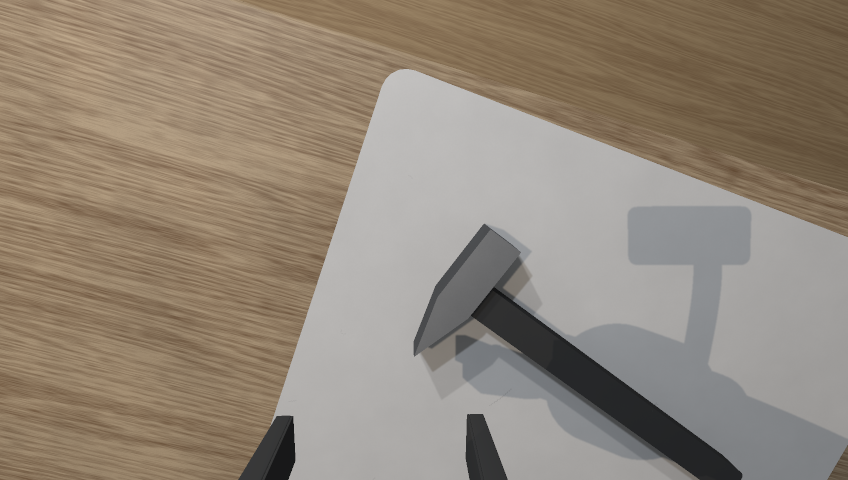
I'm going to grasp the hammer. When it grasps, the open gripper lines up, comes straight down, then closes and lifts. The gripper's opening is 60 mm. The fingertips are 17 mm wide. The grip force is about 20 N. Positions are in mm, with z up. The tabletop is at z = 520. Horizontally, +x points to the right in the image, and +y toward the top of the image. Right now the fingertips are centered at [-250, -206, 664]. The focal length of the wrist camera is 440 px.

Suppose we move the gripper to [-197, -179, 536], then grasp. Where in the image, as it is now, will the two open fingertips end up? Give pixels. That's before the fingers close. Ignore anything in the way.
[430, 268] and [525, 268]

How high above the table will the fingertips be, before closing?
16 mm

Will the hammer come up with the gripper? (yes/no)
yes
